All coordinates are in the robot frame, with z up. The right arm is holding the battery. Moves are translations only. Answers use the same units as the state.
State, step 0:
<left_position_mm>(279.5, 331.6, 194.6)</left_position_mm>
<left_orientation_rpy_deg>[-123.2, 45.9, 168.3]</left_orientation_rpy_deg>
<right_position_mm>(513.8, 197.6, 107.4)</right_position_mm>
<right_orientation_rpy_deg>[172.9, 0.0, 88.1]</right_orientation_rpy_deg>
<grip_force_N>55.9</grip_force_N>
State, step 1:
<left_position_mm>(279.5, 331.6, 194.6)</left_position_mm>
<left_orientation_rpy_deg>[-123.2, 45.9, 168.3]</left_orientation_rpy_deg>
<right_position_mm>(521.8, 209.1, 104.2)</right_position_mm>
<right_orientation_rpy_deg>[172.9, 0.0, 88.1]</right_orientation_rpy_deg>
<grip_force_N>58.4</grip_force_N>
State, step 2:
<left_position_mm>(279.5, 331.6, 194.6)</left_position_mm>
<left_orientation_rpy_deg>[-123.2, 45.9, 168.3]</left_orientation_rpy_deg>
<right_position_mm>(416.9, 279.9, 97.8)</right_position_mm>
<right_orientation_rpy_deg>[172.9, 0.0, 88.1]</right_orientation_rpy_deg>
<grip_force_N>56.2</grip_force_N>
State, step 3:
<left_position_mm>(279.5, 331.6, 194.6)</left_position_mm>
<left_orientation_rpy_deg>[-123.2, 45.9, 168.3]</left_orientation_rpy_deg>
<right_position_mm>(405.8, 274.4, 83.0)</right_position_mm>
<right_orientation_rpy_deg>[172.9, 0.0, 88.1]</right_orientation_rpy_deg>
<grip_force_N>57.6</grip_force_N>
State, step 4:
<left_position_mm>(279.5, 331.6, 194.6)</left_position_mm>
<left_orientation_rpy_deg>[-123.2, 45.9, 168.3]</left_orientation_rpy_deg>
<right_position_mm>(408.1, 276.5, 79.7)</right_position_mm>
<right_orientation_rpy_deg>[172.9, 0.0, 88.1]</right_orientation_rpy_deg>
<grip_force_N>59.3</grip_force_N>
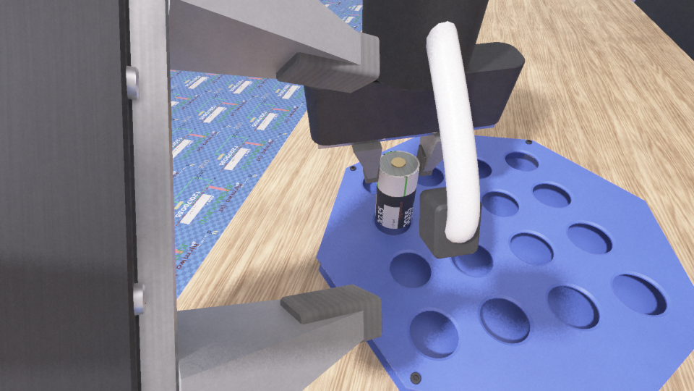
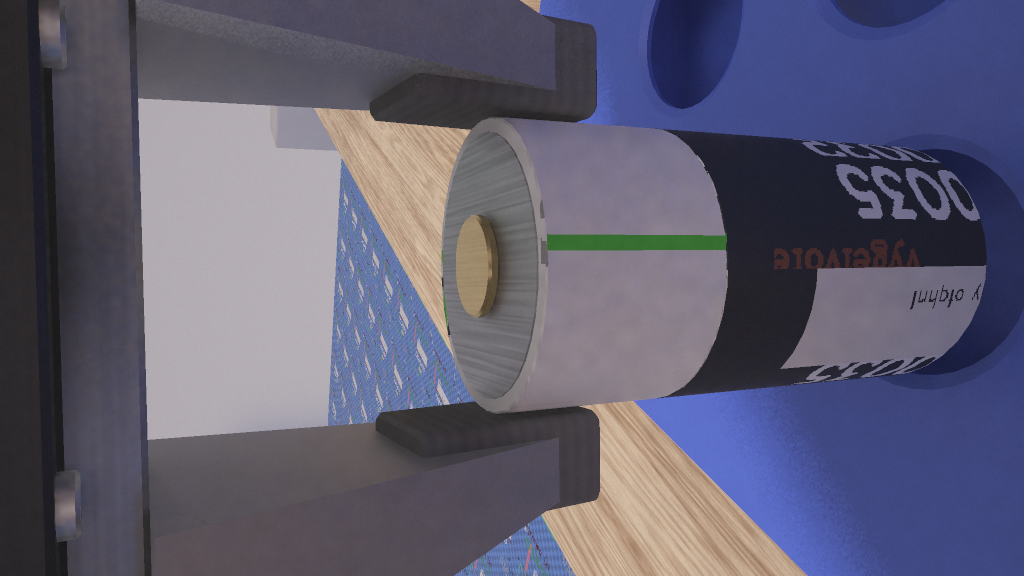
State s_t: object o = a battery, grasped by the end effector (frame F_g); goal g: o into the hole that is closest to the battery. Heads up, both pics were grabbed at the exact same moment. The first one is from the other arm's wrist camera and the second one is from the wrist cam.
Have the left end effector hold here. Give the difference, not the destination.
(0.0, 0.0, 0.0)
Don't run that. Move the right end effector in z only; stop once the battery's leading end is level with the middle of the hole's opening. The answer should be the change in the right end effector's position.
(0.0, 0.0, -7.0)
